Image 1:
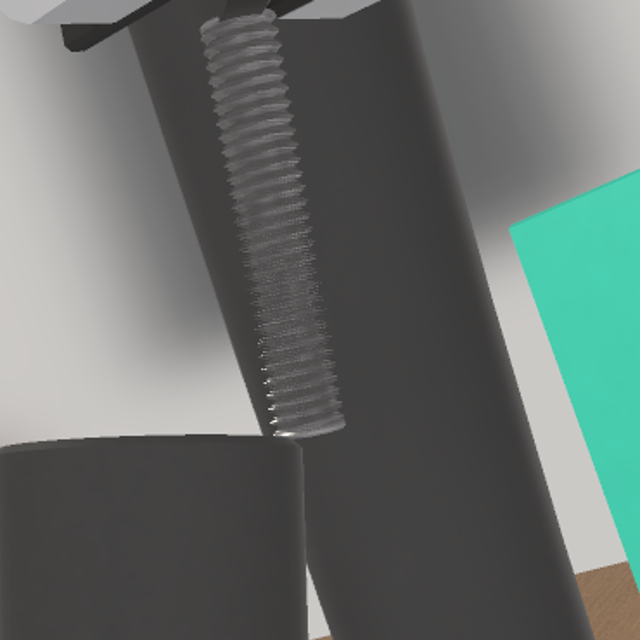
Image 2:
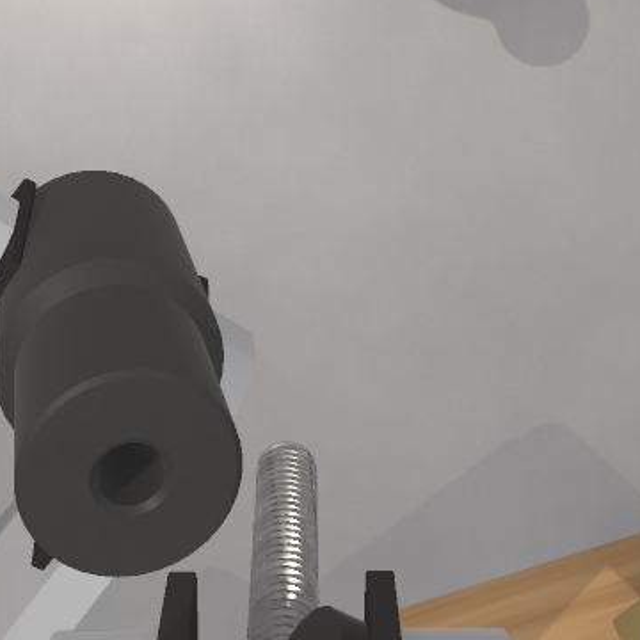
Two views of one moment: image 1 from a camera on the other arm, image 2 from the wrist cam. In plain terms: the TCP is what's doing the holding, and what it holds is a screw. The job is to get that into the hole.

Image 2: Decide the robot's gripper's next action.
Swing the screw's back end 13° right, pivoting on its tip. Move the screw 9.9 mm left and 2.6 mm closer to the camera. Then guide it straight in.
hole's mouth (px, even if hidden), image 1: (147, 445)
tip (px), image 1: (309, 432)
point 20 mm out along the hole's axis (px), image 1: (134, 29)
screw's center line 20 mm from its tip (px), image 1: (241, 42)
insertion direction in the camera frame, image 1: [0.03, 1.00, 0.00]
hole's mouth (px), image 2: (131, 477)
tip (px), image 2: (286, 466)
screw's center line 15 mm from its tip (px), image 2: (283, 614)
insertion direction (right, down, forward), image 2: [-0.23, -0.22, 0.95]
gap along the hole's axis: 0.8 mm
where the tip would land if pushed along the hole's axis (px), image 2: (284, 461)
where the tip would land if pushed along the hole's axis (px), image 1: (310, 447)

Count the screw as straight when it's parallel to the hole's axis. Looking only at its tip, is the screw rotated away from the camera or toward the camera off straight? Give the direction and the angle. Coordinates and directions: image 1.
Away from the camera, 10°

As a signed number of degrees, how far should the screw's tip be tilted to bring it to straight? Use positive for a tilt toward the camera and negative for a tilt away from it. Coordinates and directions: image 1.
+10°

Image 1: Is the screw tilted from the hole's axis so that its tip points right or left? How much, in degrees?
right, 9°

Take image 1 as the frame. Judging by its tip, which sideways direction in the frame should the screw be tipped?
Left
